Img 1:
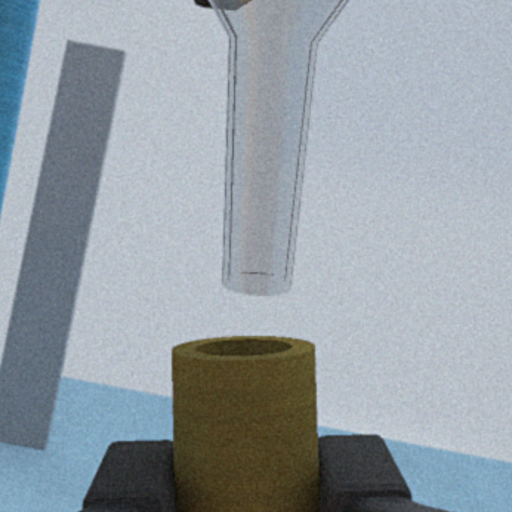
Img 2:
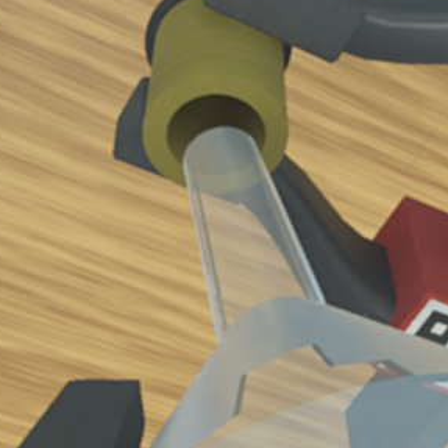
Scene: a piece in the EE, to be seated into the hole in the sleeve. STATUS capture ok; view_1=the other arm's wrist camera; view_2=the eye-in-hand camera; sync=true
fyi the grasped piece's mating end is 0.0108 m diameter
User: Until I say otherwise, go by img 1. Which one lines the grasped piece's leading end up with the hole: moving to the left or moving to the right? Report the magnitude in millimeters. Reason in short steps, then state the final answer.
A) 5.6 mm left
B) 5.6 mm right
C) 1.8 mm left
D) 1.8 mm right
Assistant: Leading end at [256, 286], hole at [243, 347]
Gap along the axis ≈ 7.4 mm
Pushed straight in, it lands at [258, 346]
Its miss has a component of 14.9 px to the right
Scale that way ≈ 8.13 px/mm
Offset = 14.9 / 8.13 = 1.8 mm
Final answer: C
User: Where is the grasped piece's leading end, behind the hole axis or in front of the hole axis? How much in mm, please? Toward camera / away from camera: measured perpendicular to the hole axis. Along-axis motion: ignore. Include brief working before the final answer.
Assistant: Img 1: leading end at [256, 286], hole at [243, 347]
Img 2: leading end at [220, 158], hole at [216, 135]
Let g be the gap along the axis, d the offset away from img 1's camera, and s the offset to the right in img 1
s ≈ 1.8 mm
In img 1 it looks 7.3 mm out along the axis: 0.99 g + 0.17 d = 7.3
In img 2 it looks 0.6 mm across the axis (right is positive): -0.9 d + 0.44 s = 0.6
Solving: g = 7.3 mm, d = 0.2 mm
Final answer: 0.2 mm behind
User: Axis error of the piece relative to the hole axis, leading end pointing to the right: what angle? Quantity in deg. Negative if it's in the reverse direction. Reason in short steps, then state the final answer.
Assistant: Leading end at [256, 286]
30 mm back along its center line: [273, 42]
If it were straight, that would be at [250, 44]
The difference has a component of 22.5 px to the right
At about 8.17 px/mm, that's 22.5 / 8.17 = 2.8 mm
Its back end leans asin(2.8 / 30) = 5° that way, so its leading end points to the left
Final answer: -5
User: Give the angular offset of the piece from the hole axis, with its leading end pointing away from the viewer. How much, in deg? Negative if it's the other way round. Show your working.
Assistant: If it were straight, the piece would be seen about 84° from end-on
It's seen about 75° from end-on
Its back end leans 84 - 75 = 9° toward the viewer, so its leading end points away from the viewer
Final answer: 9
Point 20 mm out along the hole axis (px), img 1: [239, 184]
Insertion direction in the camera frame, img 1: [0.03, 1.00, -0.04]
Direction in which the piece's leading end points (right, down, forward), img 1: [-0.07, 0.99, 0.12]
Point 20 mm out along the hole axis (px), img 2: [213, 240]
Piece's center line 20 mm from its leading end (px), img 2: [255, 270]
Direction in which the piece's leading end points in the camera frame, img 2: [-0.33, -0.49, 0.81]
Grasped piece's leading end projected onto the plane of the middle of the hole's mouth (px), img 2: [221, 123]
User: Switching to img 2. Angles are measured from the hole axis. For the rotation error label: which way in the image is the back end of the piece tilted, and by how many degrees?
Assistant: Right, 11°
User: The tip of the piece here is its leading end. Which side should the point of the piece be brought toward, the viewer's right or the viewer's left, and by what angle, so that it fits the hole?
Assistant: The viewer's right, 11°
